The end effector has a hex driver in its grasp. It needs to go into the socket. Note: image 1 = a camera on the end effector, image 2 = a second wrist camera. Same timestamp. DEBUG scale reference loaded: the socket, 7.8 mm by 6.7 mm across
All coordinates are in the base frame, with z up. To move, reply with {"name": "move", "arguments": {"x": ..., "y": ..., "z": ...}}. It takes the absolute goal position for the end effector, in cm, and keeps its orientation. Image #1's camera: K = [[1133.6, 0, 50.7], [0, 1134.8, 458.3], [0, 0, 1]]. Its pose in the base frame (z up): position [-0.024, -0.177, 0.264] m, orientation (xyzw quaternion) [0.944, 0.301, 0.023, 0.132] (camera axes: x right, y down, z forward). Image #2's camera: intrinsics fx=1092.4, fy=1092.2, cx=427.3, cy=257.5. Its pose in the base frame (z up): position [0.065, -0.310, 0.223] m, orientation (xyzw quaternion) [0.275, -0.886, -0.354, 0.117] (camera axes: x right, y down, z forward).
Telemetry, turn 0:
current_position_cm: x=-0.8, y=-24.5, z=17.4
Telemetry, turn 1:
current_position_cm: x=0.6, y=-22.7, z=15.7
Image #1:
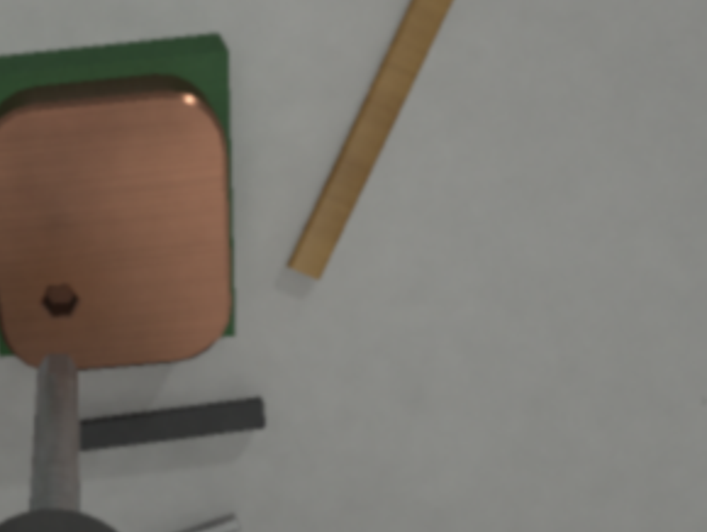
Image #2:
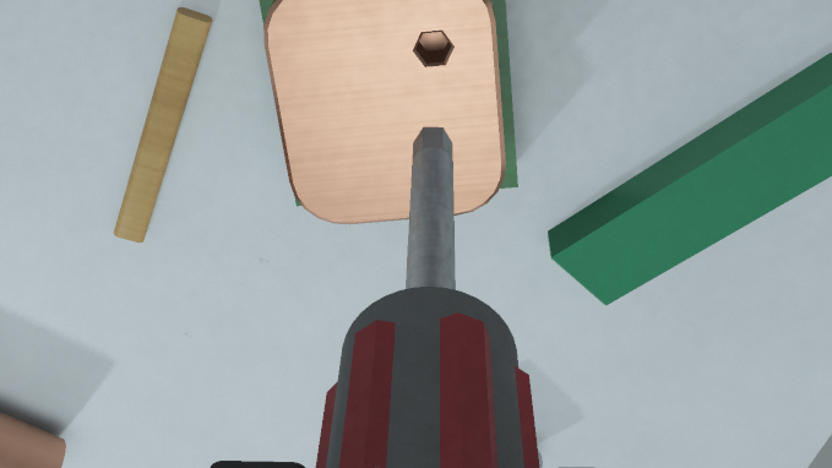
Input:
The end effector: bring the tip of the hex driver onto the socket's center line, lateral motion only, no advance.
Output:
{"name": "move", "arguments": {"x": 0.8, "y": -23.0, "z": 15.6}}
